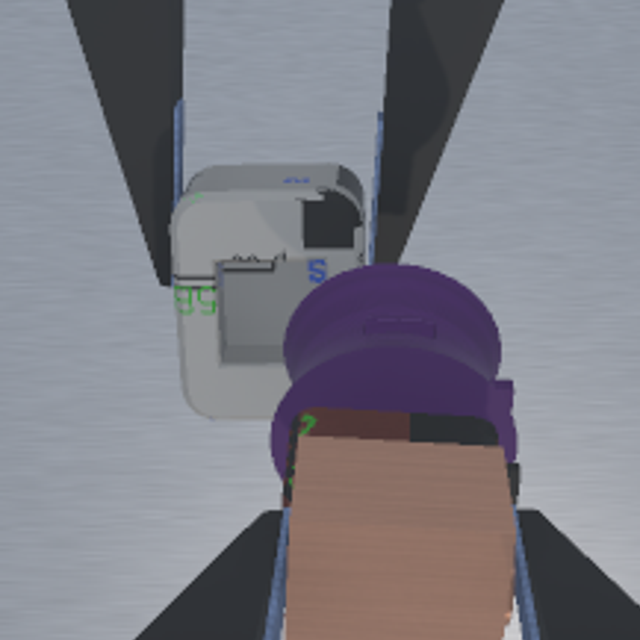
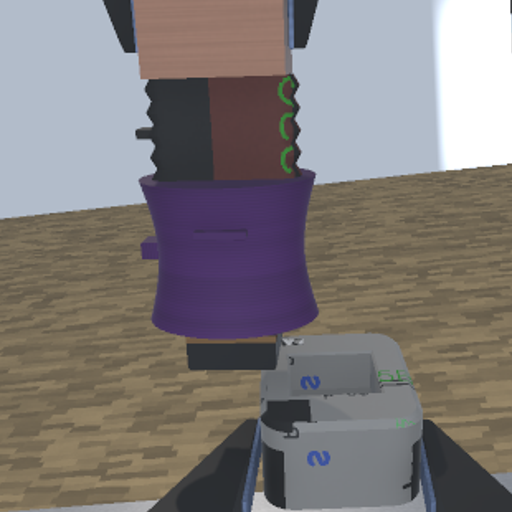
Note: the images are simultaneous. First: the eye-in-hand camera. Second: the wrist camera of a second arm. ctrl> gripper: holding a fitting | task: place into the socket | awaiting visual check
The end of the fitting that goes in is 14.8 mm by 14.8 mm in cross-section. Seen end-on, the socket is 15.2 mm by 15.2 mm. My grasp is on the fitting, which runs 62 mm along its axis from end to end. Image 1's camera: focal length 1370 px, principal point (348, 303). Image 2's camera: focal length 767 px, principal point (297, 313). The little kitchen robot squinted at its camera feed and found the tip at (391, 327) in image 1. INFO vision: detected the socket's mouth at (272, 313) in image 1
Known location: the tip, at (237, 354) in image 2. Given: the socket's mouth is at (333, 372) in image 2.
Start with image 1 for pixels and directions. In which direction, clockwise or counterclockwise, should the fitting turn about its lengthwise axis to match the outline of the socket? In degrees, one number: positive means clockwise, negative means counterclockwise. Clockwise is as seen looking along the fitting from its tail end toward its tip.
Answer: -5
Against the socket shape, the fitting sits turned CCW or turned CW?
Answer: CW
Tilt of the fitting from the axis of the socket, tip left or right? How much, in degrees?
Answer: Left, 1 deg
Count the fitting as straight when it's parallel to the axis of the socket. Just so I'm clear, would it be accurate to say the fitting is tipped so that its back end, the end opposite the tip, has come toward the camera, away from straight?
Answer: No
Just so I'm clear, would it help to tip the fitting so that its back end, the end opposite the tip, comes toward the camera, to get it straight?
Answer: Yes
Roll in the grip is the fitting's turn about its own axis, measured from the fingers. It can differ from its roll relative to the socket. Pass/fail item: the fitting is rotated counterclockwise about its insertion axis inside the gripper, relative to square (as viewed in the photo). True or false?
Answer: False
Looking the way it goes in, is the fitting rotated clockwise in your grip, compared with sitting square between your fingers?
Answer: Yes
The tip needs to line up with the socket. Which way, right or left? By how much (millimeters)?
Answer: Left, 16.6 mm
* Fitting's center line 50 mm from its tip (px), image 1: (394, 539)
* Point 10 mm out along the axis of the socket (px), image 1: (265, 340)
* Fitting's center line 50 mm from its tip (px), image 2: (220, 53)
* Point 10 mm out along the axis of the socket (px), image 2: (333, 320)
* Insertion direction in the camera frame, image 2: [0.02, 0.92, 0.40]
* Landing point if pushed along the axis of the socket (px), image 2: (238, 373)
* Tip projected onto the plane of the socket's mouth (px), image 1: (391, 318)
